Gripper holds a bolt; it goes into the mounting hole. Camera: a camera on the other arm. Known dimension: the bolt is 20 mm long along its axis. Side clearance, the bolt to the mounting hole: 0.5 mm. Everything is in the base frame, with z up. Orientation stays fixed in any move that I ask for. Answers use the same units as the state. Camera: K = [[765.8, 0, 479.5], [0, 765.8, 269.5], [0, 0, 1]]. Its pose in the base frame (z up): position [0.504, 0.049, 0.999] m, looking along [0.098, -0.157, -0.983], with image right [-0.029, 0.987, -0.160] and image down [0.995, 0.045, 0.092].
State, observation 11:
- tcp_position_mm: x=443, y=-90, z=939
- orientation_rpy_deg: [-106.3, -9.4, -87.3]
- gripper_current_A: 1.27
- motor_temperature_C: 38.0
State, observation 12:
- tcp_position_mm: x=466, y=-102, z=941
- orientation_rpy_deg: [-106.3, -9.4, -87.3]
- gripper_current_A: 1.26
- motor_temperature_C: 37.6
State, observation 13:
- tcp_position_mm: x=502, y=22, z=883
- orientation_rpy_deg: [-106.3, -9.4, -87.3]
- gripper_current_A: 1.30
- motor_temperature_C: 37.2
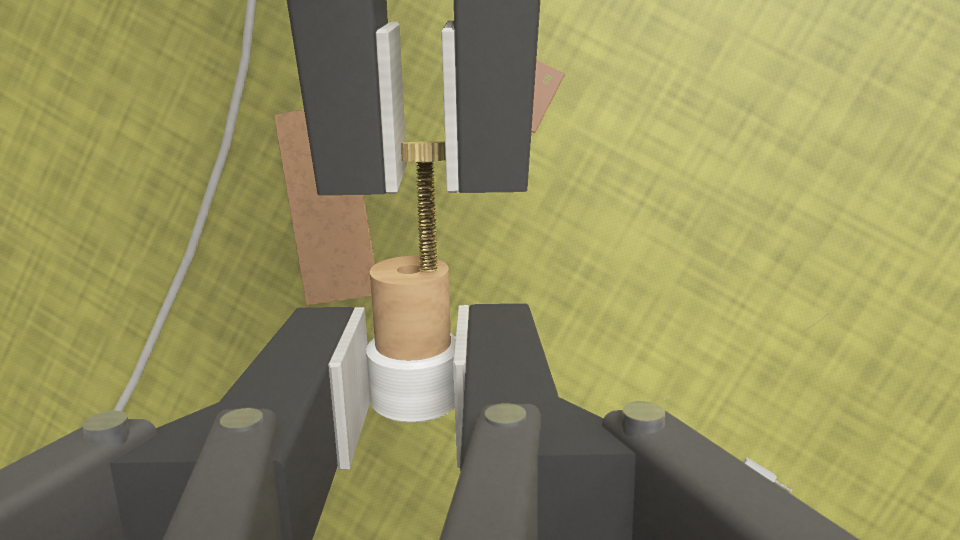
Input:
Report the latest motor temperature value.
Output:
37.2 C
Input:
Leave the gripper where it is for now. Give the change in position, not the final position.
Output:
x=0, y=0, z=0
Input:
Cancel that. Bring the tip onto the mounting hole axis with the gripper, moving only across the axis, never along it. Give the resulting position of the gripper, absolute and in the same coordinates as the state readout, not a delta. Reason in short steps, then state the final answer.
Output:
Now at x=502, y=22, z=883
Move by x=0, y=-3, z=-1
x: 502 + 0 = 502
y: 22 - 3 = 19
z: 883 - 1 = 882
So: x=502, y=19, z=882
